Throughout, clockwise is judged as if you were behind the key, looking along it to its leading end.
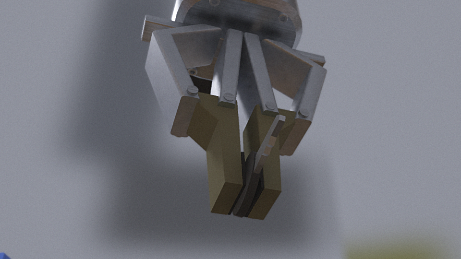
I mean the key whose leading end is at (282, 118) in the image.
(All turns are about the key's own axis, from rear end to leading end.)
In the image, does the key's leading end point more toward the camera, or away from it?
toward

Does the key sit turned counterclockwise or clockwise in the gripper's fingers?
counterclockwise
